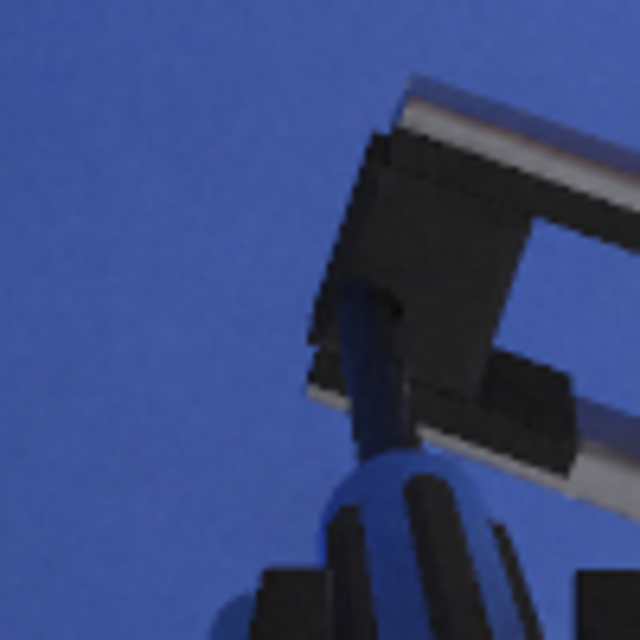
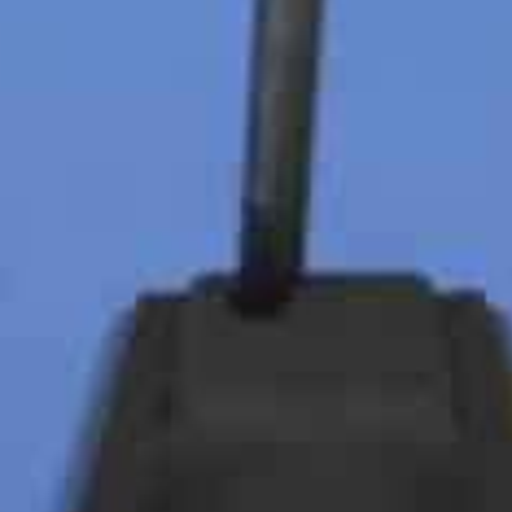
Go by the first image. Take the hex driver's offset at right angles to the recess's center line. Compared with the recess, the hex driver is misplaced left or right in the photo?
Left
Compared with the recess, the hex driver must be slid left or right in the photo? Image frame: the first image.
Right
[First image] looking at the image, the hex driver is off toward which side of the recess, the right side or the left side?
the left side
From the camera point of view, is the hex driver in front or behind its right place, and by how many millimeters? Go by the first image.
In front, 1.4 mm
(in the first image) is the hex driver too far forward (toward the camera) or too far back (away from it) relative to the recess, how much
too far forward, 1.4 mm
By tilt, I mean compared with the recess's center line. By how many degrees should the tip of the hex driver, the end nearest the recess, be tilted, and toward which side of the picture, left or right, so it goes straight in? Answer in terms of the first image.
5.6° to the right
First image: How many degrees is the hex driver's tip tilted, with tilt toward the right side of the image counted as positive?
-5.6°
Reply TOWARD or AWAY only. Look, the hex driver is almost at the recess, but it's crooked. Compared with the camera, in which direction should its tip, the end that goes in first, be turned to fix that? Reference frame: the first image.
TOWARD
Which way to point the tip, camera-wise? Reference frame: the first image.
Toward the camera.
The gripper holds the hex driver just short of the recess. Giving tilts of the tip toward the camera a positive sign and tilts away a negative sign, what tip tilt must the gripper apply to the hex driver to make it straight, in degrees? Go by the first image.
+3.4°
